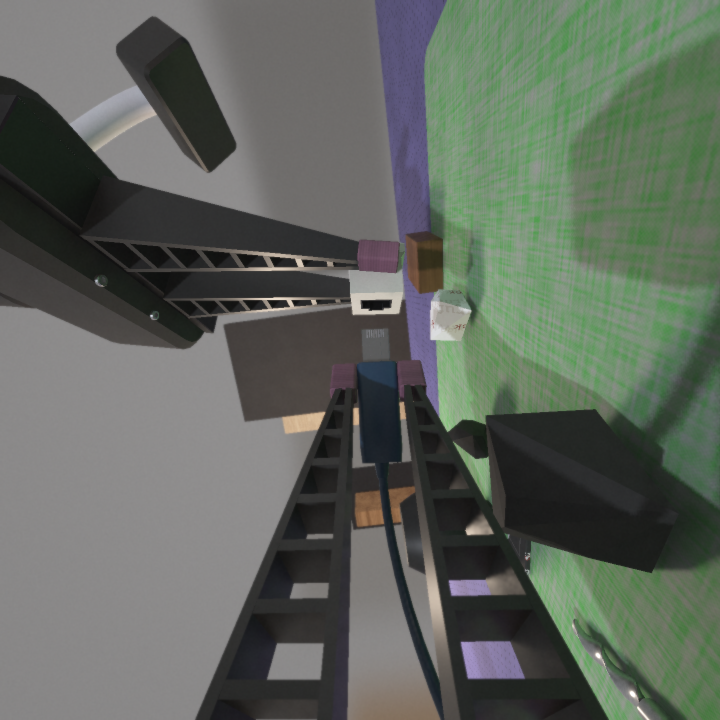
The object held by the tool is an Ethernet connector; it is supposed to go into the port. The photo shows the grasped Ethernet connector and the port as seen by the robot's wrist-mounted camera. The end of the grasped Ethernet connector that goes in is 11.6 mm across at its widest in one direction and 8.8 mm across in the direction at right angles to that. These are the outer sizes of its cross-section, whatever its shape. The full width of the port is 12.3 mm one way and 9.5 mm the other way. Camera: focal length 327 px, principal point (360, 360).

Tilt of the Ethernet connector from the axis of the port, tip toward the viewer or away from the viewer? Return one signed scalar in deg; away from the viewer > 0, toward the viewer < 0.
-4

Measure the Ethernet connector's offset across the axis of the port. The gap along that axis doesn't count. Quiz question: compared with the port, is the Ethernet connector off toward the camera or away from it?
Away from it

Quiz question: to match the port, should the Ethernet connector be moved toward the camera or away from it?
Toward it

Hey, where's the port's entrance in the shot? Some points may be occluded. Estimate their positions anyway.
(376, 304)

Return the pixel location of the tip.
(374, 330)

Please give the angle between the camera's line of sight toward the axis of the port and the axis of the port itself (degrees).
64°

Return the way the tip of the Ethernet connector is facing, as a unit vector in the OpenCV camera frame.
[-0.04, -0.97, 0.22]

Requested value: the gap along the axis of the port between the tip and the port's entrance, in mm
11 mm

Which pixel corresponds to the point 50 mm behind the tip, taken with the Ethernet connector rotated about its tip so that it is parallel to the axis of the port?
(377, 447)

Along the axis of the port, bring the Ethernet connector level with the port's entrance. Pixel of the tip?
(374, 308)

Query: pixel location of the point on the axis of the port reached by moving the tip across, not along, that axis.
(376, 327)

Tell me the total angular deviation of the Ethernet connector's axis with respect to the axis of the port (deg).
4°
